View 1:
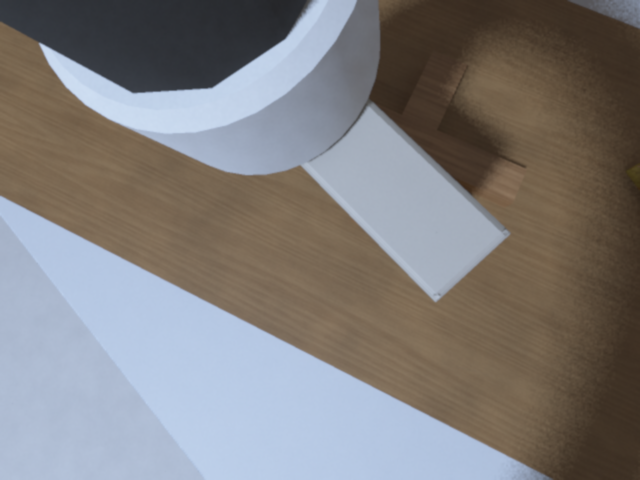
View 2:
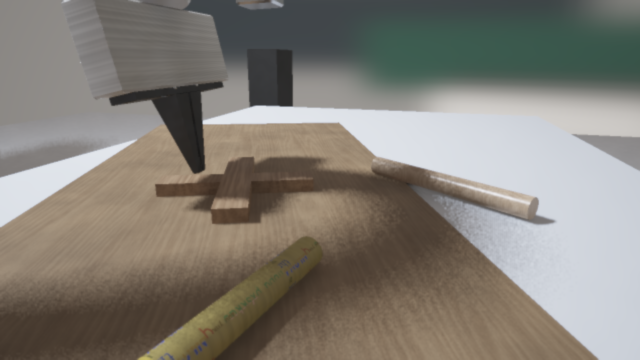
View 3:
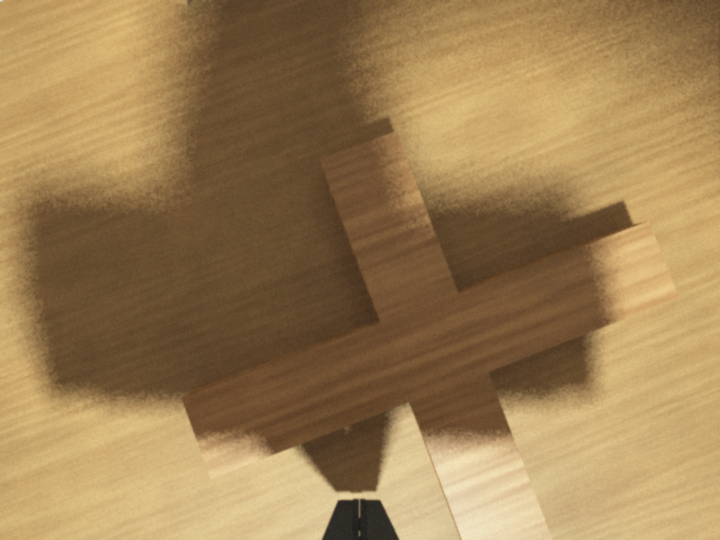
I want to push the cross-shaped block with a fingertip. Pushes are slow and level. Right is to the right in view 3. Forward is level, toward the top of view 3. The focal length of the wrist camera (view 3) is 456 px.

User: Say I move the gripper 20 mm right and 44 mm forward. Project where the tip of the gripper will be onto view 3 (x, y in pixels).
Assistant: (427, 353)

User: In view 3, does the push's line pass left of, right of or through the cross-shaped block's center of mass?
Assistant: Through it

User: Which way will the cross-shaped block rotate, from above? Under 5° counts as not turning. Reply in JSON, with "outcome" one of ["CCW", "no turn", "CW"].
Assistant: {"outcome": "no turn"}

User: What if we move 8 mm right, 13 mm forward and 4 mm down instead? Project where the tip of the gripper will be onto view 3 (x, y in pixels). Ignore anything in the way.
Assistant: (385, 454)
